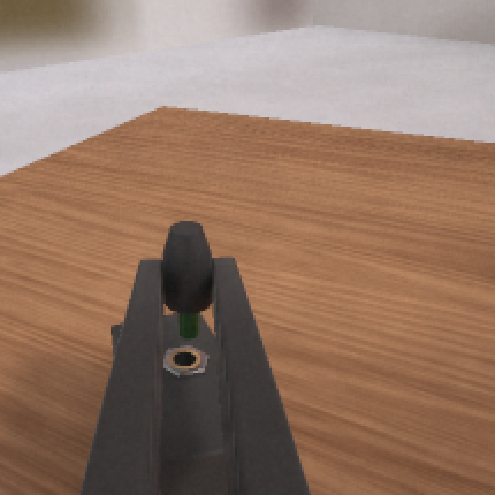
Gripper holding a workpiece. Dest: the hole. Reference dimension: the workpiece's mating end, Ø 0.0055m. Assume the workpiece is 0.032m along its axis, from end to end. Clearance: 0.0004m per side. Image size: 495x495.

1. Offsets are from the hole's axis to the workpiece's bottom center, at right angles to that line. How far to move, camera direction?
5.9 mm toward the camera.
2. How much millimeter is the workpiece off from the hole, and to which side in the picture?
1.4 mm to the right
